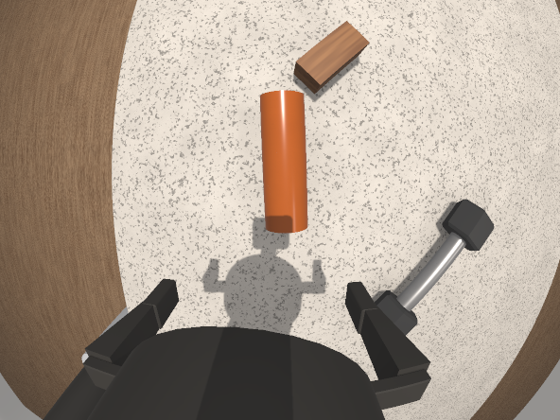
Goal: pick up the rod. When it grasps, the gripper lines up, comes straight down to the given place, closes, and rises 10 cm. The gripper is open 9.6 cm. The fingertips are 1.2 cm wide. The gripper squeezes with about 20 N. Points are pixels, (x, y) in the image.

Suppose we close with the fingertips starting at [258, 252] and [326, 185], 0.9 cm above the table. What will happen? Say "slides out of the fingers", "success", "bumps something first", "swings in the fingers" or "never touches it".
slides out of the fingers
